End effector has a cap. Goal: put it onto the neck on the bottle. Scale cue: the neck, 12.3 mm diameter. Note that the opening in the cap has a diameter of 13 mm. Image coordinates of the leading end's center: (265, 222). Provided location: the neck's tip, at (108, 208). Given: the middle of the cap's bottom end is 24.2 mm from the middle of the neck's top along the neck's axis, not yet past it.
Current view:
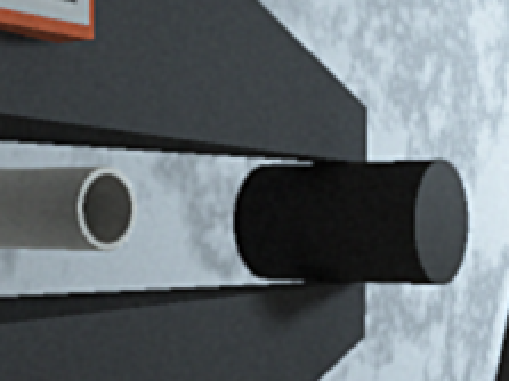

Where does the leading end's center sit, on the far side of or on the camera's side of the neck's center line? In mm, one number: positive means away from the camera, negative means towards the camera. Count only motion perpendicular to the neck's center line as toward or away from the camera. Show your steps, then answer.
Leading end at (265, 222), neck at (108, 208)
Gap along the axis ≈ 24.2 mm
Pushed straight on, it lands at (131, 220)
Its miss has a component of 23.1 px away from the camera
Scale that way ≈ 4.85 px/mm
Offset = 23.1 / 4.85 = 4.8 mm
So: 4.8

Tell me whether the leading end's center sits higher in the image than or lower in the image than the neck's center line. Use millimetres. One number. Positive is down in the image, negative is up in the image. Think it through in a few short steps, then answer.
Leading end at (265, 222), neck at (108, 208)
Gap along the axis ≈ 24.2 mm
Pushed straight on, it lands at (131, 220)
Its miss has a component of 11.9 px down in the image
Scale that way ≈ 6.92 px/mm
Offset = 11.9 / 6.92 = 1.7 mm
So: 1.7

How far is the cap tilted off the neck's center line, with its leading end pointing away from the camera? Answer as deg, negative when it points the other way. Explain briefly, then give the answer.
If it were straight, the cap would be seen about 54° from end-on
It's seen about 56° from end-on
Its rear end leans 56 - 54 = 2° away from the camera, so its leading end points towards the camera
So: -2

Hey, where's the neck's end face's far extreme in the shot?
(137, 209)

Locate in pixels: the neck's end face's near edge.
(76, 208)

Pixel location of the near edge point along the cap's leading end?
(231, 222)

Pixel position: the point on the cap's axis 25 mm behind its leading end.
(432, 222)

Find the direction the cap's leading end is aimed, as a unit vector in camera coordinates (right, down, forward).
[-0.87, -0.01, 0.49]

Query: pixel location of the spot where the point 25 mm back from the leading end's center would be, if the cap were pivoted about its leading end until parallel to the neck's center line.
(428, 223)
